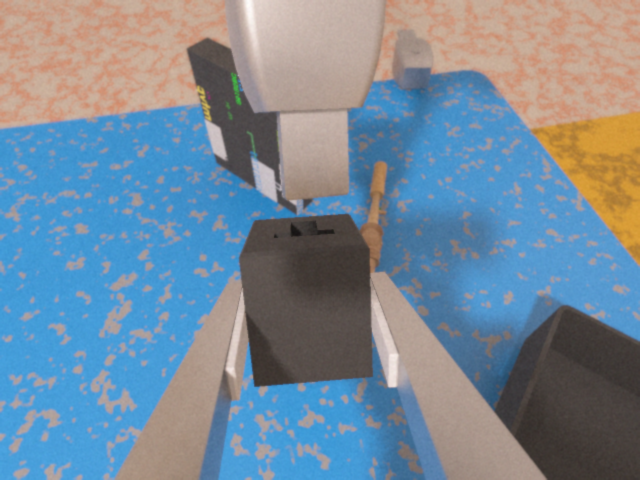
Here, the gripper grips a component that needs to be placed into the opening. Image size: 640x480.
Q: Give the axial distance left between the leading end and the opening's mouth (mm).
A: 12 mm

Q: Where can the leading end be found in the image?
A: (310, 192)

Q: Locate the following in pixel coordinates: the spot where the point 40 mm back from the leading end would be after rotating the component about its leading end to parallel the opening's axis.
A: (299, 32)

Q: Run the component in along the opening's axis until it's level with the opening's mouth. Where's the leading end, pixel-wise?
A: (312, 234)

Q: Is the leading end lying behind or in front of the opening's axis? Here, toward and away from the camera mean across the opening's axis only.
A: in front

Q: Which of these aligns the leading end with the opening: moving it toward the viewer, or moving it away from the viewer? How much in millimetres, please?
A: away, 8 mm

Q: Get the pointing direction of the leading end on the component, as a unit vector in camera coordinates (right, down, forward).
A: [0.04, 0.96, 0.29]

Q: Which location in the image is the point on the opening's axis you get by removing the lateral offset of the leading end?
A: (301, 188)

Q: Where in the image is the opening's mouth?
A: (303, 228)

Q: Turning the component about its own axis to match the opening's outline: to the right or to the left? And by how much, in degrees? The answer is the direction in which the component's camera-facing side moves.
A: left, 12 degrees

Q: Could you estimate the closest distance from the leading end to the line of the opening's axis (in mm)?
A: 9 mm

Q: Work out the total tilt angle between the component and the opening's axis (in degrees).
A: 1 degree
